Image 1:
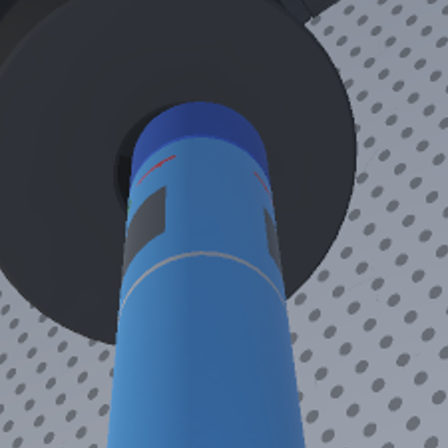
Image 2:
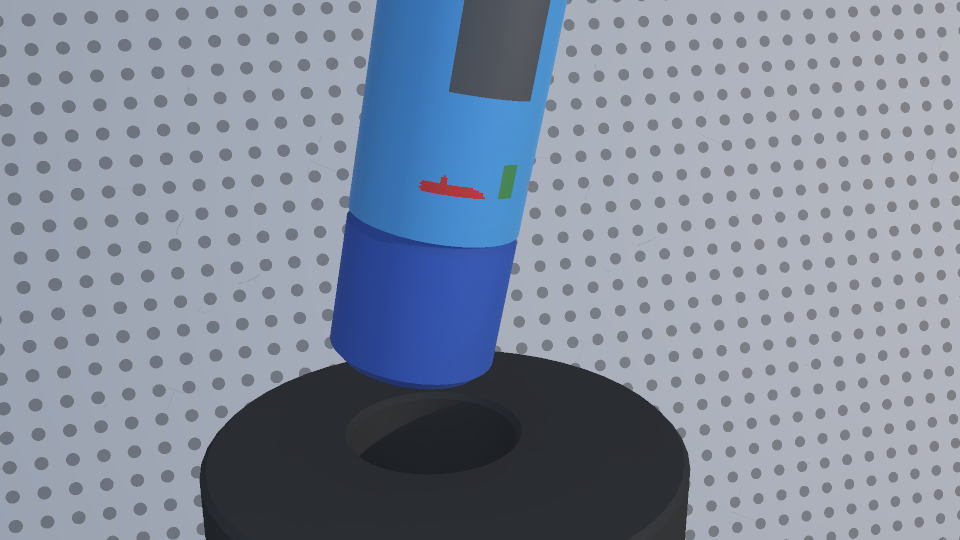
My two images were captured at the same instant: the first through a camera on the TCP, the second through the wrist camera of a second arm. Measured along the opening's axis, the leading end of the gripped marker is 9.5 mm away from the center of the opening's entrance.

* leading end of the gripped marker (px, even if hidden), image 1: [199, 163]
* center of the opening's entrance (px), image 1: [186, 172]
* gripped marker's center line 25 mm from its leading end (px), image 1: [201, 244]
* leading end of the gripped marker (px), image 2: [410, 354]
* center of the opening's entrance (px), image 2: [433, 429]
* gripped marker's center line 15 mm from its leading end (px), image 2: [436, 203]
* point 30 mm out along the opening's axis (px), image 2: [428, 133]
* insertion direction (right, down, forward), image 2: [0.00, 0.96, 0.28]
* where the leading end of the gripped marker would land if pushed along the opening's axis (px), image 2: [412, 445]
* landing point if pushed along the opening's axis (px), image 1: [185, 141]
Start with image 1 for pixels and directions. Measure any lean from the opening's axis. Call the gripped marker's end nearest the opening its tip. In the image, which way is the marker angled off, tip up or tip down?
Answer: Tip up
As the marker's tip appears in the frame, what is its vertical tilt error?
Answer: Tip tilted up
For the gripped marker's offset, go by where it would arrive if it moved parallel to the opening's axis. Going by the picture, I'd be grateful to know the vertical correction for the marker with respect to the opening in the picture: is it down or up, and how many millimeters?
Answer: Down, 3.9 mm
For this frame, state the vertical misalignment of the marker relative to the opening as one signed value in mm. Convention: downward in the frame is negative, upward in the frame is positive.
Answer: +3.9 mm
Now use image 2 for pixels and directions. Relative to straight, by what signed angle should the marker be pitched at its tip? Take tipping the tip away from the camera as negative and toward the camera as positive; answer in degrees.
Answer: +3.2°
